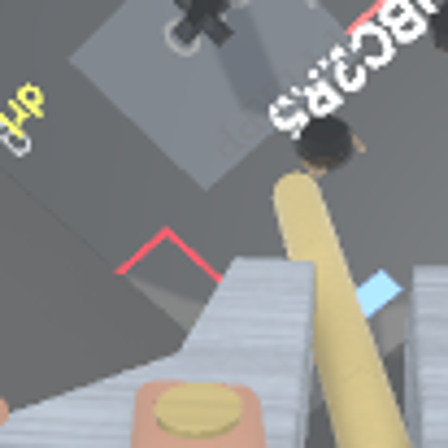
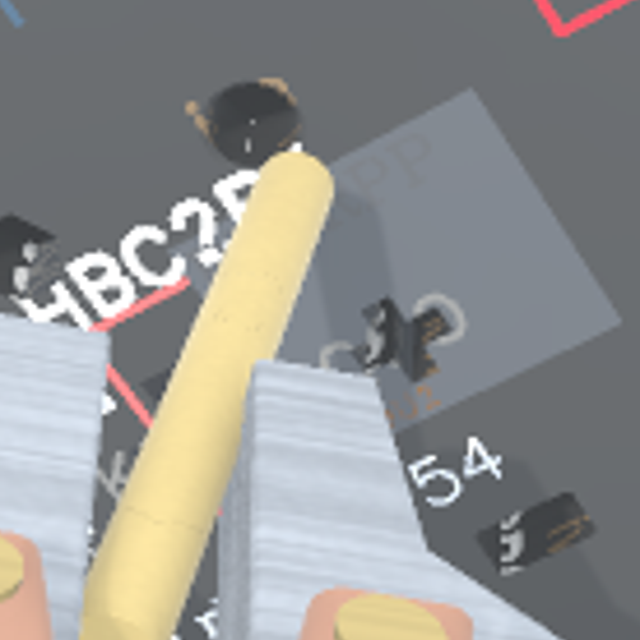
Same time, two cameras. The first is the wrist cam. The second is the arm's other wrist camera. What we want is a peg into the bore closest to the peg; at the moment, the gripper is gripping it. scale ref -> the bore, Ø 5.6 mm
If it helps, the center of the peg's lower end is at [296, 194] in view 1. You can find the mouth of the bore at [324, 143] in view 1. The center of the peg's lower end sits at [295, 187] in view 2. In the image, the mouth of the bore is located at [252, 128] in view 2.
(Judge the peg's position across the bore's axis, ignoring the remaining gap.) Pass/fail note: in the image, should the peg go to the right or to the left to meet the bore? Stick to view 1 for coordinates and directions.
To the right

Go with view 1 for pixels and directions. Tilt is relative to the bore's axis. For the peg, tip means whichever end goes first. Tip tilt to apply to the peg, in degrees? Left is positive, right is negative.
-7°

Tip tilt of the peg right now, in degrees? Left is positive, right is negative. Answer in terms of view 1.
+7°

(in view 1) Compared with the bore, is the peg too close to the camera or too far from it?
Too far
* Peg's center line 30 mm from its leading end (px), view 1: [346, 357]
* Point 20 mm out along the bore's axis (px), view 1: [329, 225]
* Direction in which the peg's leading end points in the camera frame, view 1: [-0.16, -0.47, 0.87]
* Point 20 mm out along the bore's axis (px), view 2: [226, 293]
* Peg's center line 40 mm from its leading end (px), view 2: [136, 588]
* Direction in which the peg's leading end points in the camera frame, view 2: [0.21, -0.55, 0.81]
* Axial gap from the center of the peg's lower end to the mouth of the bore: 9.5 mm
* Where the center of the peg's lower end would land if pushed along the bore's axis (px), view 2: [304, 113]
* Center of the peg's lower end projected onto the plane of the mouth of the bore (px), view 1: [296, 158]

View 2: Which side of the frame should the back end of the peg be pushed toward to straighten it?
Right

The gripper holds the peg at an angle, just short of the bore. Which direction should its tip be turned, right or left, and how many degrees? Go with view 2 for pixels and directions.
Left, 7 degrees
